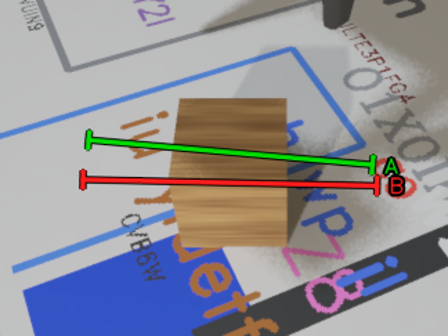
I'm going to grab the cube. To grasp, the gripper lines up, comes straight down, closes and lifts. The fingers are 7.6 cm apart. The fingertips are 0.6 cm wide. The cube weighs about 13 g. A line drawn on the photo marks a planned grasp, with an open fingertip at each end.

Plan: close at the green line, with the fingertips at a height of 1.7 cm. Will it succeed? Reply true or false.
true
